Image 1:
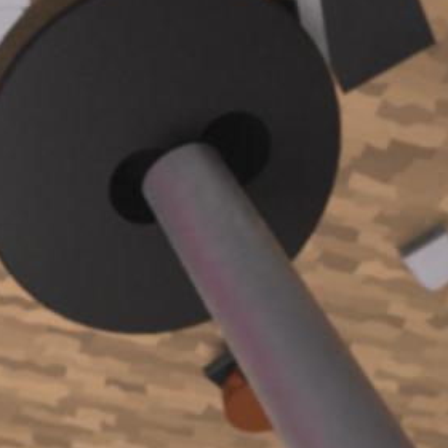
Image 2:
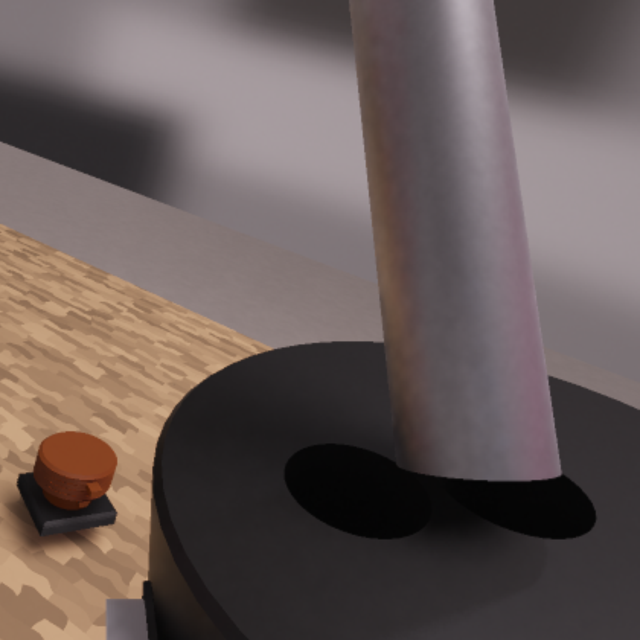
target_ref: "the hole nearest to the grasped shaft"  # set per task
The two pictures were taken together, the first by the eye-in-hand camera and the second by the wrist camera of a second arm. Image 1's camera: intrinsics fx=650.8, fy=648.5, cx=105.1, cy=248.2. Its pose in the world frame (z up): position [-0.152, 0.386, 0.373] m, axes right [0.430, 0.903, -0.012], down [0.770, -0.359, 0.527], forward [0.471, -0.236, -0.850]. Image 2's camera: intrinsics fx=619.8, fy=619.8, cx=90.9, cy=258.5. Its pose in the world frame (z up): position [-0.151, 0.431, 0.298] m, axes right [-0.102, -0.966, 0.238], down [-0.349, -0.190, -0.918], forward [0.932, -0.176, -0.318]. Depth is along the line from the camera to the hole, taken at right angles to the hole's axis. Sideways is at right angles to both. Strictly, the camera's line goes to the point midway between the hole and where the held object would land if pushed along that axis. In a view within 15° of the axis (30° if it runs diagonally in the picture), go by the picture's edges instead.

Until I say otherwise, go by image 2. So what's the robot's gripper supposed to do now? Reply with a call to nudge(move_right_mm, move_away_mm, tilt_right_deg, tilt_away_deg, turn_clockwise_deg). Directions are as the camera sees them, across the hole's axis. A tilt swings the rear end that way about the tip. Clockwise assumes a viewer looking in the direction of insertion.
nudge(3.5, 4.9, 19, -23, 0)
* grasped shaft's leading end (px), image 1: (180, 174)
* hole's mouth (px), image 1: (148, 187)
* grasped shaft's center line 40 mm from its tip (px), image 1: (298, 365)
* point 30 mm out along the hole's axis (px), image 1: (202, 258)
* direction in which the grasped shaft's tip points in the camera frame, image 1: [-0.37, -0.77, 0.53]
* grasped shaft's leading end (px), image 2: (474, 467)
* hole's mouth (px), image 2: (510, 486)
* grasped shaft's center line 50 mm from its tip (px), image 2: (420, 31)
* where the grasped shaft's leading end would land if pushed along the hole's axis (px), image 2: (466, 496)
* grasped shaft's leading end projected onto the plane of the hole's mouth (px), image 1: (174, 167)
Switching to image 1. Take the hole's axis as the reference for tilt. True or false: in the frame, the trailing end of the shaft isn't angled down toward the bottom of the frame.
False
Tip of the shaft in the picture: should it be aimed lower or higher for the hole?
lower
